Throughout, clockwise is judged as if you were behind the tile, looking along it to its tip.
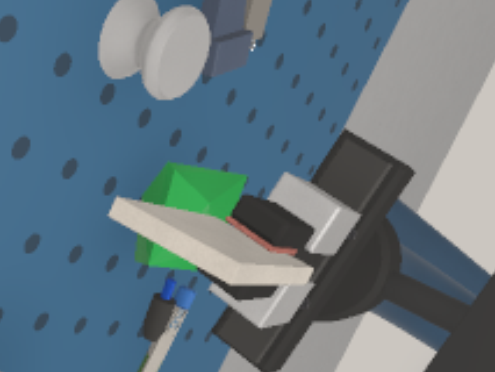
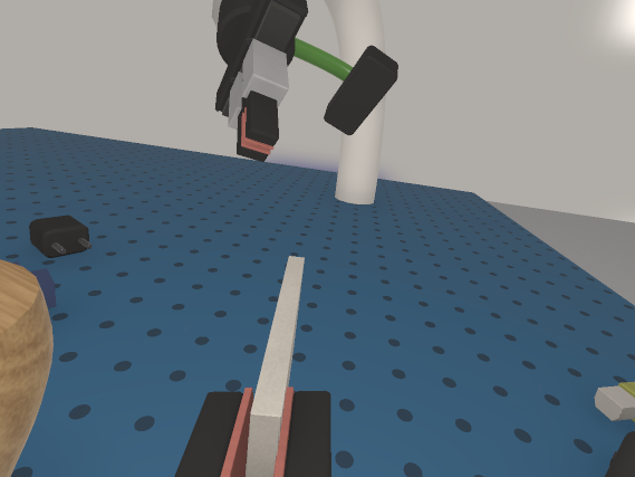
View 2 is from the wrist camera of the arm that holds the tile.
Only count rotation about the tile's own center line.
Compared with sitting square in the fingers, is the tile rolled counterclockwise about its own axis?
no
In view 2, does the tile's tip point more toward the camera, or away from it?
away
